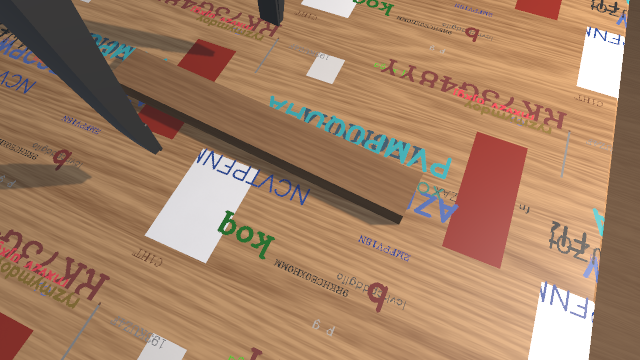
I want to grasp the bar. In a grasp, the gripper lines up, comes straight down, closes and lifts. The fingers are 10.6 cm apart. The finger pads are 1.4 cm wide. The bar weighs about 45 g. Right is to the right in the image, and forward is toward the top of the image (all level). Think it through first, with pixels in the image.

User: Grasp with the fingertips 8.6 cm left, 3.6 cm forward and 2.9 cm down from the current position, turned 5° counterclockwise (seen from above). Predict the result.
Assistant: Open fingertips: (51, 123) and (155, 18)
Their height above the table: 0.5 cm
Way in: clear.
Between the pads: nothing. They close 0.6 cm to the side of it.
Answer: The fingers miss it, and close on air.
